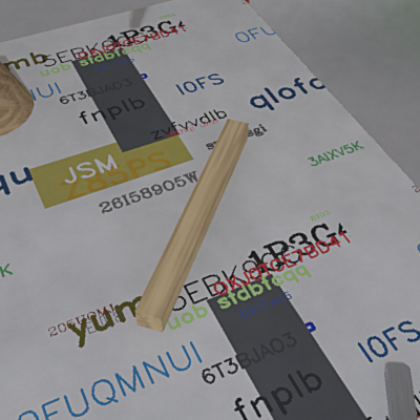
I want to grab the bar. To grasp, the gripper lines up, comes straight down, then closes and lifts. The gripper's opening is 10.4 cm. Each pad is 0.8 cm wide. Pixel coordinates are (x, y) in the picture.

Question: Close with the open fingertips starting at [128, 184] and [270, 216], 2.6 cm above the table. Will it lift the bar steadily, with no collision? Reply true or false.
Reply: false
